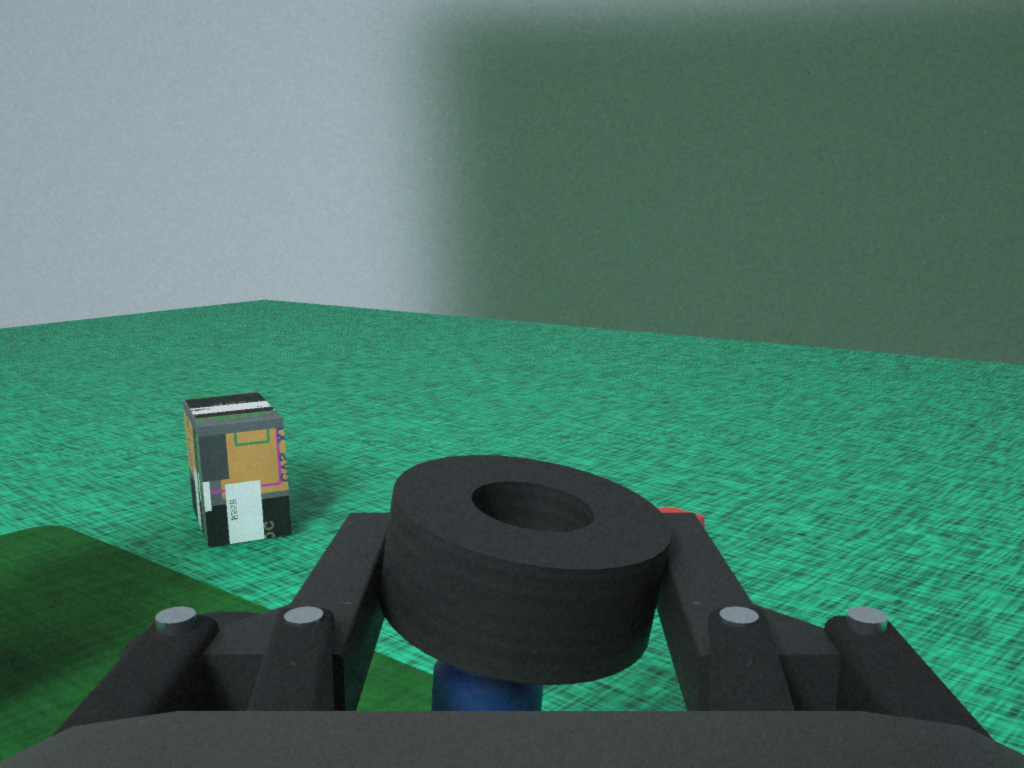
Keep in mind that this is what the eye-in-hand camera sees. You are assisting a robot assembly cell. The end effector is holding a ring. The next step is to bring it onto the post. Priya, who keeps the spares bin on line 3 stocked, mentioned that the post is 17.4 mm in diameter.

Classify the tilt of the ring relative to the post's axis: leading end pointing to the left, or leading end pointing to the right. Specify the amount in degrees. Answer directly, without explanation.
Left, 5°
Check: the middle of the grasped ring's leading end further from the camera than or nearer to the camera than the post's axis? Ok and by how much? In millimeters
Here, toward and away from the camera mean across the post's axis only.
Nearer, 6.7 mm
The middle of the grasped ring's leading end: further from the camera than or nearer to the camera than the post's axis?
Nearer
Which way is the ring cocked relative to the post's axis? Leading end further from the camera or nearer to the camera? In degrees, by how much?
Further, 7°
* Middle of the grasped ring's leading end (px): (514, 609)
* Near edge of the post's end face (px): (488, 676)
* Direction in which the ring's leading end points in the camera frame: [-0.16, 0.95, 0.25]
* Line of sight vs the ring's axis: 63°
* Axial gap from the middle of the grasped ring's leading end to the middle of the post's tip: 10.7 mm
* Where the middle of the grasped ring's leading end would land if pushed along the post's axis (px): (509, 678)
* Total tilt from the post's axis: 8°
